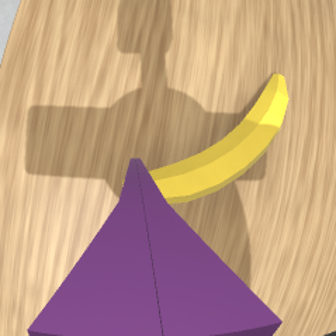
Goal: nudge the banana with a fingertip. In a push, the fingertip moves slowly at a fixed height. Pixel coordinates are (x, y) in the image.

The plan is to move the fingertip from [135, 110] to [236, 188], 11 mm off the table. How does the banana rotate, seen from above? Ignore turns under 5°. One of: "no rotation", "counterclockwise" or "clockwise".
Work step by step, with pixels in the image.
In the image, it goes mostly right.
The center of mass is at [227, 150].
The push's line passes below the center of mass.
Pushing right, below the center of mass, turns it counterclockwise.
Answer: counterclockwise
